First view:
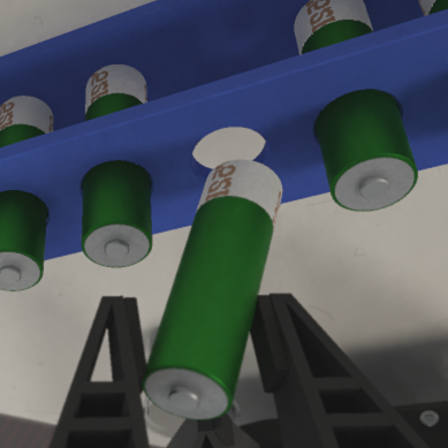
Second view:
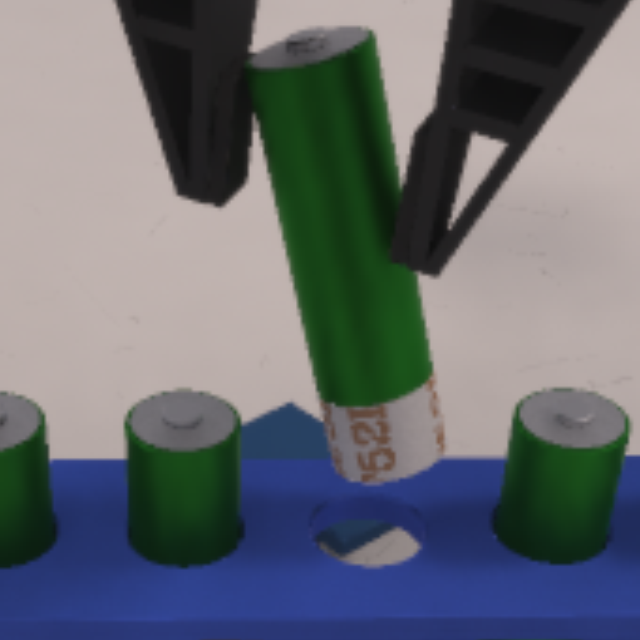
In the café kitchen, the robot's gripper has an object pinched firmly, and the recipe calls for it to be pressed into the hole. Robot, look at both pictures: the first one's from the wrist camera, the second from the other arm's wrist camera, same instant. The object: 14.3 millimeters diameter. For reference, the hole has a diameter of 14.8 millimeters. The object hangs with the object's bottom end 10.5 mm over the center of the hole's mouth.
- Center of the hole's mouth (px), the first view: (229, 157)
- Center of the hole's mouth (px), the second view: (368, 527)
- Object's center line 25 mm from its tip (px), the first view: (217, 280)
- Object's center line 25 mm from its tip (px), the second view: (352, 267)
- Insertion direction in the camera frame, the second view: [-0.01, 0.73, 0.68]
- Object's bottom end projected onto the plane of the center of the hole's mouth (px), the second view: (383, 522)

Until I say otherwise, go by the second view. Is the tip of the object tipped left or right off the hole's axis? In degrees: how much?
15 degrees right

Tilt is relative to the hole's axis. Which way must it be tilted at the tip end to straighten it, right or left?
left
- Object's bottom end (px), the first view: (243, 187)

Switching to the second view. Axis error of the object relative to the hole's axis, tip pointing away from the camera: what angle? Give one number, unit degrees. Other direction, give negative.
-6
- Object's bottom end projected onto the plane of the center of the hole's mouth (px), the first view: (238, 150)

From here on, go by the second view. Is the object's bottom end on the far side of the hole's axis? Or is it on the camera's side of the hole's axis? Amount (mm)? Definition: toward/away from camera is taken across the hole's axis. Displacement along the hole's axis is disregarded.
1.3 mm to the far side

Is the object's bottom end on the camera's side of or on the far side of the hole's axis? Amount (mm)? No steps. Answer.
1.3 mm to the far side
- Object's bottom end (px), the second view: (389, 456)

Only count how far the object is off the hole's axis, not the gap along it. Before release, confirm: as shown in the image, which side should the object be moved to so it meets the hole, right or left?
Left

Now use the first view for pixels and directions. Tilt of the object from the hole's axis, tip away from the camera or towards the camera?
Away

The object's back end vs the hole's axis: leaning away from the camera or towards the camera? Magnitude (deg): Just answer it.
7 degrees towards
